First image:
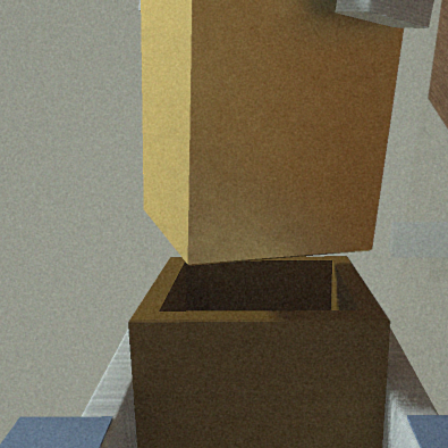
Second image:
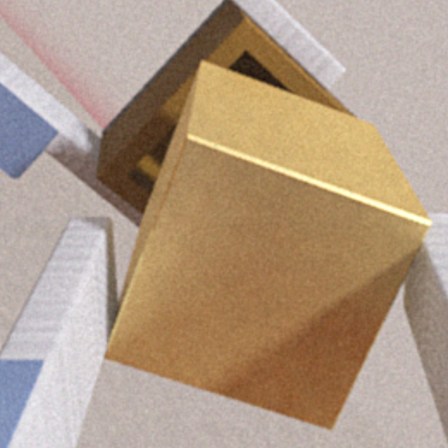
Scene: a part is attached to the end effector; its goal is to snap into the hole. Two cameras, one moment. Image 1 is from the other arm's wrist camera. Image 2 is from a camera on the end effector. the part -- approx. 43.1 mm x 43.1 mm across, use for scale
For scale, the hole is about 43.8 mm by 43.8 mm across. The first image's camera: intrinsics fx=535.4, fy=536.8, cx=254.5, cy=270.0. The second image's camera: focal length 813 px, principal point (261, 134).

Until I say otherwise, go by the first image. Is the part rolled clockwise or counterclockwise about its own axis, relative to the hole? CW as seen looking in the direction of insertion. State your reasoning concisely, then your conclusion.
Across its leading end, its midline runs from (164, 234) to (323, 225)
Matched to the hole, that would run from (163, 224) to (334, 234)
So it's rolled about 23° counterclockwise
Answer: counterclockwise

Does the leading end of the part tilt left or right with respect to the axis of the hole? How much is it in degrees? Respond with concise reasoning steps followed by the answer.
Leading end at (248, 229)
30 mm back along its center line: (256, 102)
If it were straight, that would be at (247, 101)
The difference has a component of 8.7 px right
At about 4.36 px/mm, that's 8.7 / 4.36 = 2.0 mm
Its rear end leans asin(2.0 / 30) = 4° that way, so its leading end points left
Answer: left, 4°

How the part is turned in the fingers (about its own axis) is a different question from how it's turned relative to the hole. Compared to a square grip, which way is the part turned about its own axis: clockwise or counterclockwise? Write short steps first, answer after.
Across its leading end, its midline runs from (164, 234) to (323, 225)
Square in the fingers, that would run from (179, 244) to (305, 217)
So it's rolled about 22° clockwise
Answer: clockwise

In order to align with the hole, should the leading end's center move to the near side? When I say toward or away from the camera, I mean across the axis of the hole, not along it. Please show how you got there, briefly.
The first image: leading end at (248, 229), hole at (258, 281)
The second image: leading end at (255, 174), hole at (248, 168)
Let g be the gap along the axis, d the offset away from the first image's camera, and s the offset to the right in the first image
s ≈ -2.4 mm
In the first image it looks 12.8 mm out along the axis: 0.96 g + 0.29 d = 12.8
In the second image it looks 2.0 mm out along the axis: 0.36 g + 0.83 d + 0.43 s = 2.0
Solving: g = 14.1 mm, d = -2.5 mm
Answer: no

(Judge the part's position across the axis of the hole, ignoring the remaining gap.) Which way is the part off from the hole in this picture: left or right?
left

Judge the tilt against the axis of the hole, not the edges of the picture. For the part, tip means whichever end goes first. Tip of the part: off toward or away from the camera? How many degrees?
Away, 5°

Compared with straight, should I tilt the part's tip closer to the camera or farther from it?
Closer to the camera.
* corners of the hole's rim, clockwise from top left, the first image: (185, 261), (332, 260), (359, 310), (158, 311)
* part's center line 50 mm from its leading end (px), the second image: (262, 266)
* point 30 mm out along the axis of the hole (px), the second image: (265, 213)
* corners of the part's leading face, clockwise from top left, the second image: (203, 62), (371, 125), (304, 277), (143, 222)
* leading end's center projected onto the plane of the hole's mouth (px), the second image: (248, 155)
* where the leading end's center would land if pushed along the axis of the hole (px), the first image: (249, 284)
